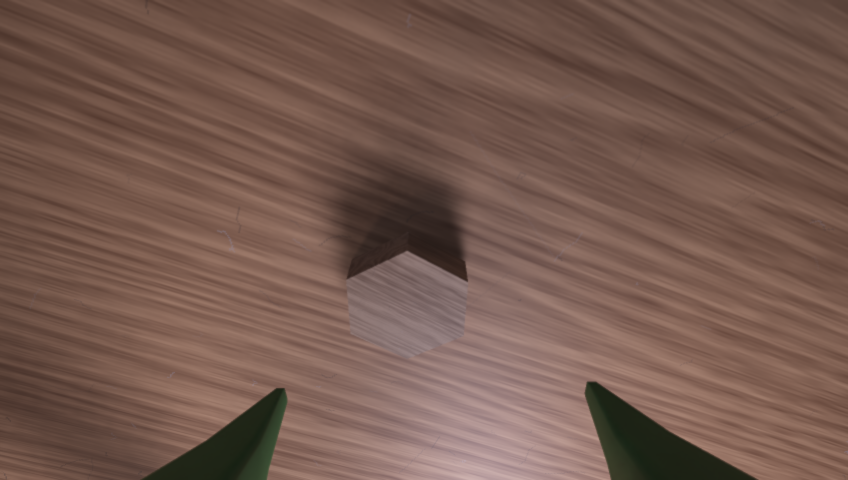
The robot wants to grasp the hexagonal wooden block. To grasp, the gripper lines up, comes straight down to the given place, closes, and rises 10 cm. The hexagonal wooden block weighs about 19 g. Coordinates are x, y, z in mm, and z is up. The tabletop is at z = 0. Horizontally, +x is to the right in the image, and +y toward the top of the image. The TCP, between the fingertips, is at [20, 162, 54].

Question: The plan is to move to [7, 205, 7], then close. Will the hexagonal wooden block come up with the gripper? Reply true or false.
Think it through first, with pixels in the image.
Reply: Open fingertips: [270, 220] and [535, 212]
Their height above the table: 7 mm
Way in: clear.
Between the pads: nothing. They close 7 mm to the side of it.
Answer: false

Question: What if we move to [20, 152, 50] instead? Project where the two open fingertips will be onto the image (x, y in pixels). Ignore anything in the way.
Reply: [293, 403] and [577, 397]

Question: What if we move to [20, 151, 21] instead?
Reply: [312, 350] and [557, 344]
